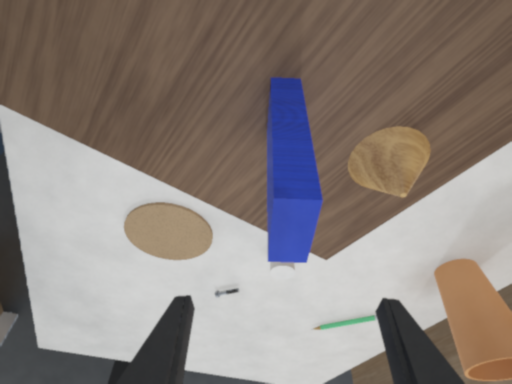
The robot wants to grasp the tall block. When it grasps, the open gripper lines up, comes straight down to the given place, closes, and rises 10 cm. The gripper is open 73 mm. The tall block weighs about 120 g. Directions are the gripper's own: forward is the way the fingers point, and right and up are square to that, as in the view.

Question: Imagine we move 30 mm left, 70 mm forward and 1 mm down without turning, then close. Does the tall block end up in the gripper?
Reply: No.
